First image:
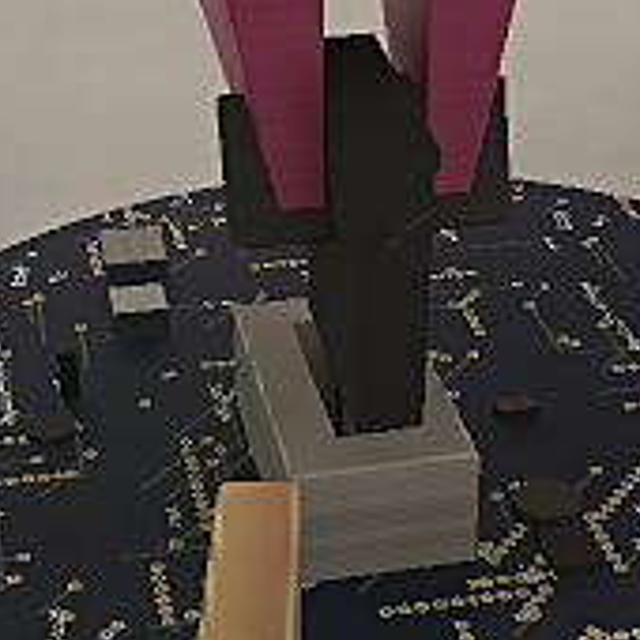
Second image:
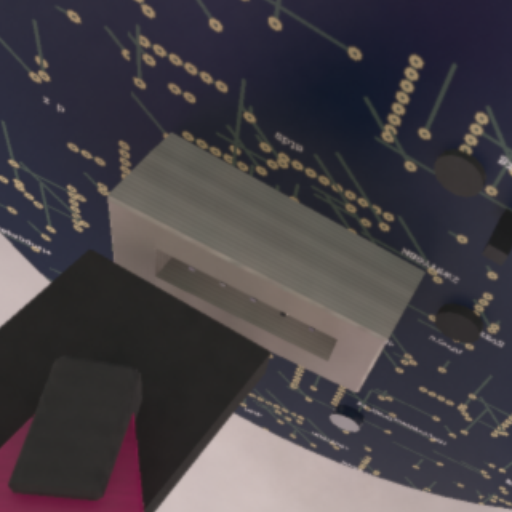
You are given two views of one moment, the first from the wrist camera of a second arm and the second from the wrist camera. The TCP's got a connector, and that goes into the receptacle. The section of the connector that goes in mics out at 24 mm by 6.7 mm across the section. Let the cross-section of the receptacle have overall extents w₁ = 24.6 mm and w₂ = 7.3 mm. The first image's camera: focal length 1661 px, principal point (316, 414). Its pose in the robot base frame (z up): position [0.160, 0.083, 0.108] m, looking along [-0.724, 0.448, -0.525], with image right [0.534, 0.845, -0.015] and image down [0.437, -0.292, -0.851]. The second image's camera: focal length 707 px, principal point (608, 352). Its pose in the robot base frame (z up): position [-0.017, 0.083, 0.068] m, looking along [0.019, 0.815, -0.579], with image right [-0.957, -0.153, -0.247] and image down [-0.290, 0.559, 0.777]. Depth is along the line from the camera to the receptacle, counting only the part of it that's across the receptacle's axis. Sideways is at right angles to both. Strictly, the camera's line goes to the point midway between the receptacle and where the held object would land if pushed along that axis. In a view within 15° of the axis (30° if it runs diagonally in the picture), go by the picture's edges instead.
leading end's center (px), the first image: (361, 362)
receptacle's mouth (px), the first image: (346, 373)
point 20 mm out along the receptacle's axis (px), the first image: (345, 198)
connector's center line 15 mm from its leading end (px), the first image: (364, 233)
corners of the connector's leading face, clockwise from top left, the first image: (306, 304), (367, 297), (423, 427), (354, 436)
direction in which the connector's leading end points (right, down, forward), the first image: [0.00, 0.81, 0.59]
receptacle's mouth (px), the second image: (247, 308)
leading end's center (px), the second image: (183, 313)
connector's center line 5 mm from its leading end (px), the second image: (157, 341)
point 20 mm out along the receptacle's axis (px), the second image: (156, 432)
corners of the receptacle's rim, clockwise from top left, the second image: (154, 247), (337, 339), (328, 361), (155, 276)
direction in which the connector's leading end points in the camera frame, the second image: [0.31, -0.74, 0.60]
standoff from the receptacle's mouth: 5 mm
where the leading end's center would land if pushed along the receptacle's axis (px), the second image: (203, 288)
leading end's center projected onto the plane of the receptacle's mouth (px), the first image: (361, 400)
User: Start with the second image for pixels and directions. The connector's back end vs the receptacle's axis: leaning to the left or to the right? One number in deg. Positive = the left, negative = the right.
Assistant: +4
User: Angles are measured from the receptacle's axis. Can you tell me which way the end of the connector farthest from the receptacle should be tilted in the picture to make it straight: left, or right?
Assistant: Right
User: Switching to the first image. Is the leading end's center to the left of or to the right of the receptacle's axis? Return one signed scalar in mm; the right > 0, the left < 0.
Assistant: +2
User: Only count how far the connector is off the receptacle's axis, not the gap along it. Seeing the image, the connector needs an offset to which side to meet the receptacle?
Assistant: The left
